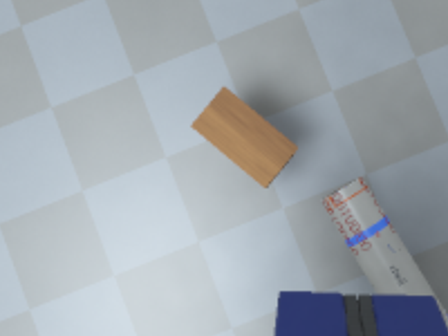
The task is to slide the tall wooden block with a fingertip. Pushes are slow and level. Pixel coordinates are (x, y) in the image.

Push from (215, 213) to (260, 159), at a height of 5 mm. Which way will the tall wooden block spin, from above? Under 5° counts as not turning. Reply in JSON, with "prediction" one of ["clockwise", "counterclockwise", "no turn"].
{"prediction": "counterclockwise"}
